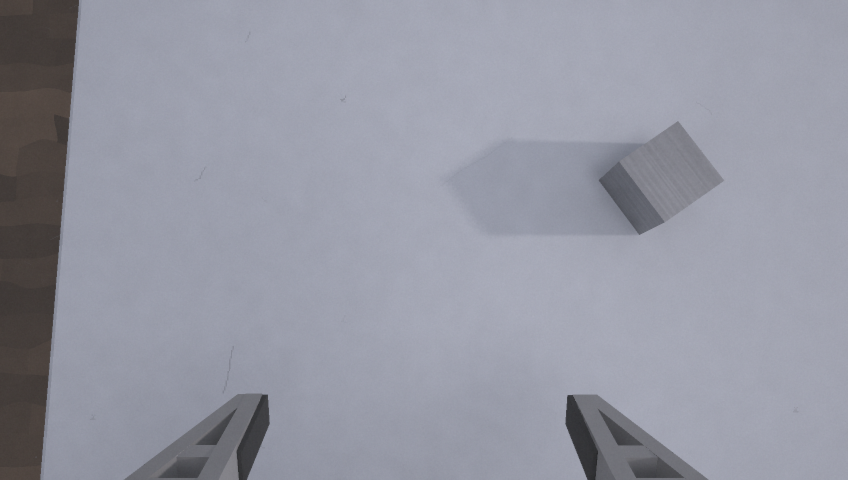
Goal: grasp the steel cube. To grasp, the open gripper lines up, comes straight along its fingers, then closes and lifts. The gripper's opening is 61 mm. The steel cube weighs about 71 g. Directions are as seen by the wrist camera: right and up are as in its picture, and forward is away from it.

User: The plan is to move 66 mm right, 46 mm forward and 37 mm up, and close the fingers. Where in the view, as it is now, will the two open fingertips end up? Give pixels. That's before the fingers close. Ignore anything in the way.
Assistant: (548, 231) and (767, 232)

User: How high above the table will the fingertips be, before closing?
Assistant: 18 mm

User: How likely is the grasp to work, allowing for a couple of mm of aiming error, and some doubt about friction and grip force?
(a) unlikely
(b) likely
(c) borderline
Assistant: a

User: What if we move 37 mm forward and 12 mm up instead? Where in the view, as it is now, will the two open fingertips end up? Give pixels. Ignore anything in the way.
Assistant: (302, 325) and (535, 325)

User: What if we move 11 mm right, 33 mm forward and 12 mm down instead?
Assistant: (342, 422) and (580, 422)

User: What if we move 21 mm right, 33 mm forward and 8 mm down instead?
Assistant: (383, 408) and (621, 408)
